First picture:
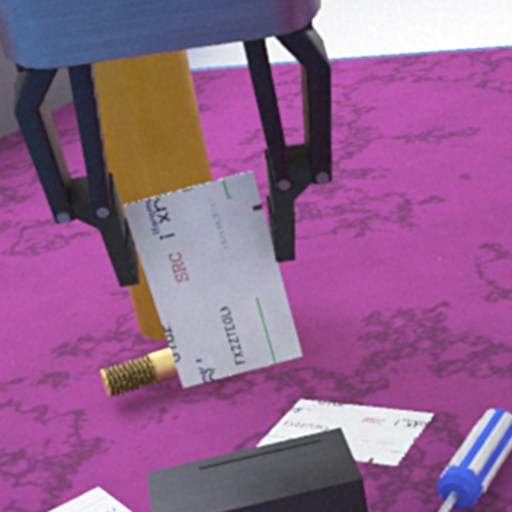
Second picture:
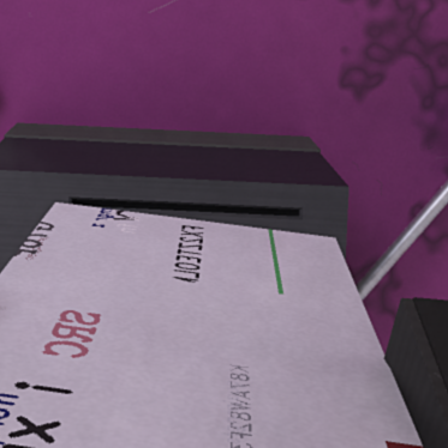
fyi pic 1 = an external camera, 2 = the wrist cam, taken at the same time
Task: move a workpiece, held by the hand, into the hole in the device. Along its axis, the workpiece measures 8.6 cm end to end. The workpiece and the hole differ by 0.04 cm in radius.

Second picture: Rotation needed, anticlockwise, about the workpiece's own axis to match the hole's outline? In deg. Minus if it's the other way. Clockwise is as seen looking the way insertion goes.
3.4

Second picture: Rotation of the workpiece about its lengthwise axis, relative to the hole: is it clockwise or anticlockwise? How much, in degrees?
3.4° clockwise

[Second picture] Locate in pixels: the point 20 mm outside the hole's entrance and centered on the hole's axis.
(187, 234)

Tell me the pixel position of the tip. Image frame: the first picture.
(243, 371)

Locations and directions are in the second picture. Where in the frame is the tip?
(193, 221)

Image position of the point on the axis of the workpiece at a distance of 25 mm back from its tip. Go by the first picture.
(227, 321)

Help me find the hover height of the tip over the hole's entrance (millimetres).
37.9

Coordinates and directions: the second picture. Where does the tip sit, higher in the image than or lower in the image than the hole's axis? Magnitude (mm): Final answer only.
8.1 mm higher

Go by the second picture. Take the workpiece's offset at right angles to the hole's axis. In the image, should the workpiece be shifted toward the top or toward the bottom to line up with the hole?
Toward the bottom

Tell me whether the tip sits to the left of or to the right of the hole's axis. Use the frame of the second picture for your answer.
right

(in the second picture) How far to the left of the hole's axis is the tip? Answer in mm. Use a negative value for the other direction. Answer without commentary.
-0.9

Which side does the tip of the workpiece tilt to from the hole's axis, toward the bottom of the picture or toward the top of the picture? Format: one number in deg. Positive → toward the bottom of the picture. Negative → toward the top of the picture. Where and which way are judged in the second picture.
0.2

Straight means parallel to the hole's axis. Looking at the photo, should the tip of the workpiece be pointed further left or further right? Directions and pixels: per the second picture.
It should be pointed further left.

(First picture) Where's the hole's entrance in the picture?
(260, 453)

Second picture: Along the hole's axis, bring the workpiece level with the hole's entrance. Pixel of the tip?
(189, 174)

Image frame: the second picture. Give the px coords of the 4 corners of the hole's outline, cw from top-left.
(74, 199), (297, 210), (296, 217), (73, 206)

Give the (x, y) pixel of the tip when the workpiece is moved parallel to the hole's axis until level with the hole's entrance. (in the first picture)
(259, 444)

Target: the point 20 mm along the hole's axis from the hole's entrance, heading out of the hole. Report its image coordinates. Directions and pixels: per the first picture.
(251, 415)

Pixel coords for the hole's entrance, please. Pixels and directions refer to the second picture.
(185, 208)

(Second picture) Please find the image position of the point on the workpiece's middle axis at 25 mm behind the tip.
(187, 267)
